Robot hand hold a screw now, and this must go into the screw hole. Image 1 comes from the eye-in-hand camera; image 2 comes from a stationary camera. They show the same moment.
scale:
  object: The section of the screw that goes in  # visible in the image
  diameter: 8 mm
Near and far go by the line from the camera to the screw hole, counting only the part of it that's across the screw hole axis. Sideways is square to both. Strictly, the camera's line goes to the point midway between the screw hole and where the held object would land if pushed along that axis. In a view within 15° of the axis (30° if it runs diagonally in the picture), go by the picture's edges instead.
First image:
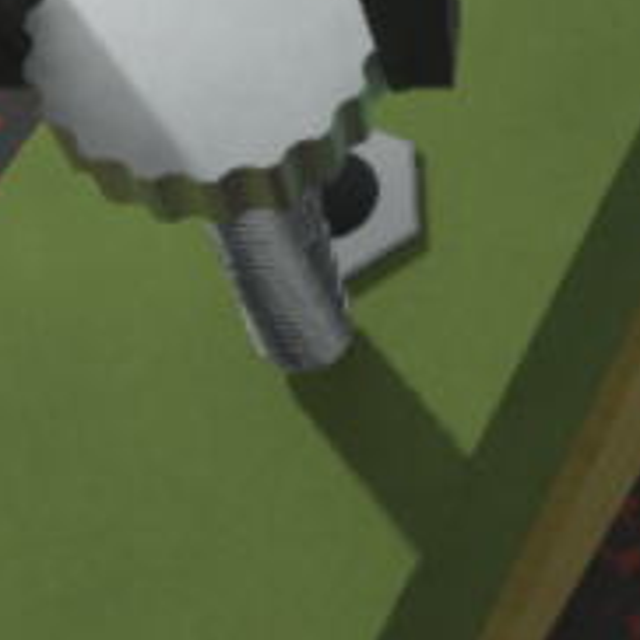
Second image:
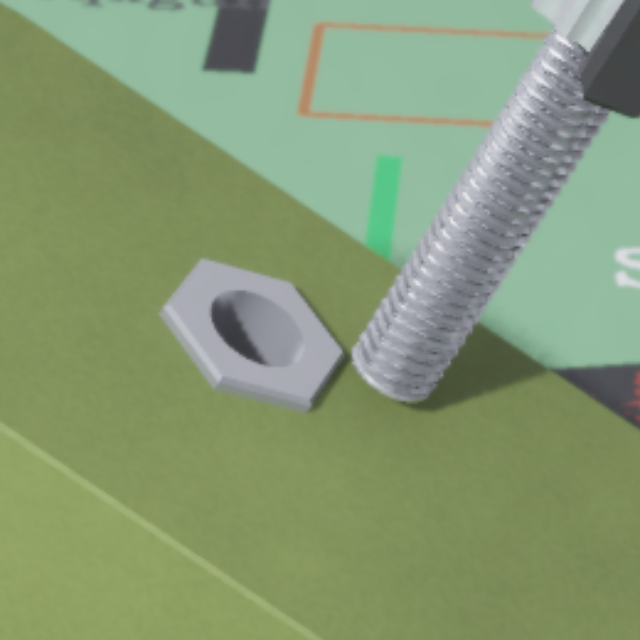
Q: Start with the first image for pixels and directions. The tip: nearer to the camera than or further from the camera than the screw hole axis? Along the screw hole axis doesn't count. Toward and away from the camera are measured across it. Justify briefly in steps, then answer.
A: The first image: tip at (304, 328), screw hole at (327, 194)
The second image: tip at (390, 373), screw hole at (257, 328)
Let g be the gap along the axis, d the offset away from the first image's camera, and s the offset to the right in the first image
s ≈ -6.6 mm
In the first image it looks -9.2 mm out along the axis: 0.5 g + 0.87 d + 0.04 s = -9.2
In the second image it looks 2.9 mm out along the axis: 0.8 g - 0.47 d + 0.37 s = 2.9
Solving: g = 0.5 mm, d = -10.5 mm
Answer: nearer
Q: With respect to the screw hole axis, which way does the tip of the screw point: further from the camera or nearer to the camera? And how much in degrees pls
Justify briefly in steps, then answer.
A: Tip at (304, 328)
30 mm back along its center line: (246, 156)
If it were straight, that would be at (200, 152)
The difference has a component of 22.1 px nearer to the camera
At about 13.17 px/mm, that's 22.1 / 13.17 = 1.7 mm
Its back end leans asin(1.7 / 30) = 3° that way, so its tip points further from the camera
Answer: further, 3°
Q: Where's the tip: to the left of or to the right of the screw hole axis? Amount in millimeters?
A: left, 6.6 mm
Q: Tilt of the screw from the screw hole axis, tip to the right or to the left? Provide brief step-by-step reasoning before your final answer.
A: Tip at (304, 328)
30 mm back along its center line: (246, 156)
If it were straight, that would be at (200, 152)
The difference has a component of 39.5 px to the right
At about 16.18 px/mm, that's 39.5 / 16.18 = 2.4 mm
Its back end leans asin(2.4 / 30) = 5° that way, so its tip points to the left
Answer: left
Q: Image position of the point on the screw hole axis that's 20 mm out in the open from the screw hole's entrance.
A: (270, 72)
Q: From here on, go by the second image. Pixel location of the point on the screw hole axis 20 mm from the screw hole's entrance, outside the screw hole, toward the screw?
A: (363, 163)
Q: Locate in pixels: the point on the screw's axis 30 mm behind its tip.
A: (558, 108)
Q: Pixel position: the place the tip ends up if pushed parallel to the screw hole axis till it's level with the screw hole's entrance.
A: (387, 377)
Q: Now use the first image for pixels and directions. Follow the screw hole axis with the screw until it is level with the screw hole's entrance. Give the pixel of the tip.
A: (305, 331)
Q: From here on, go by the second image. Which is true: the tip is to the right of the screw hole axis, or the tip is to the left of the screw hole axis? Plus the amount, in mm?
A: right, 11.7 mm
